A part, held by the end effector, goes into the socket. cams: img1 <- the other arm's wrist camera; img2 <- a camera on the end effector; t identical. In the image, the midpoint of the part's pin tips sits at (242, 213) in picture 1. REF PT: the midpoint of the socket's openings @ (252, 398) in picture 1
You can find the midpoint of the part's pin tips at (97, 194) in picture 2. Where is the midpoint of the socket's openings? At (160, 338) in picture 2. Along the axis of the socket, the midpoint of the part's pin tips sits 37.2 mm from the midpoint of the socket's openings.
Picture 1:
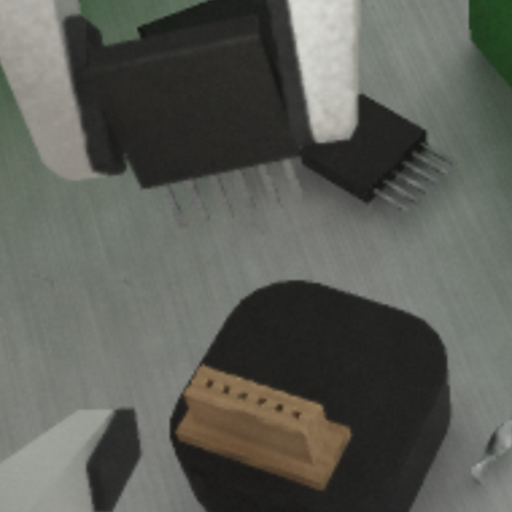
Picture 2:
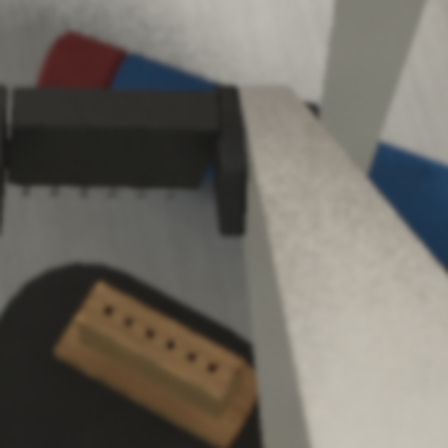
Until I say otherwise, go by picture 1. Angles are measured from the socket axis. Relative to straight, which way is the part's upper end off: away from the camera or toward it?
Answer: Its upper end is off away from the camera.
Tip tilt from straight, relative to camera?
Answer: 7° toward the camera.
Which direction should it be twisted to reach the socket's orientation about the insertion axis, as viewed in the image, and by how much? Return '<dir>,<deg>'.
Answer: clockwise,31
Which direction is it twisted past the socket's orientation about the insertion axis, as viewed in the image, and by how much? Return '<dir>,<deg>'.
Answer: counterclockwise,31
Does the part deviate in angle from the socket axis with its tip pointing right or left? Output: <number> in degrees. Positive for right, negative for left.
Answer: +5
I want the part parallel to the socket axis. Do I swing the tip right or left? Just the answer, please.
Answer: Left
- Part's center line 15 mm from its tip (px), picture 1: (196, 103)
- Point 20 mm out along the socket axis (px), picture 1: (222, 309)
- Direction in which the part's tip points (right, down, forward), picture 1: [0.13, 0.57, 0.81]
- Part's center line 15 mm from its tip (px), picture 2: (110, 139)
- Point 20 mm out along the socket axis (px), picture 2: (159, 271)
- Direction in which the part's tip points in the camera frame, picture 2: [-0.07, 0.33, 0.94]
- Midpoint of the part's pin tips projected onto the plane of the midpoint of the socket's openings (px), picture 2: (109, 332)
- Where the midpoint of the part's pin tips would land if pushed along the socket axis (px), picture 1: (293, 397)
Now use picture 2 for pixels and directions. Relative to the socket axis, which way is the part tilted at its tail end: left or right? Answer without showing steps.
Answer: Right
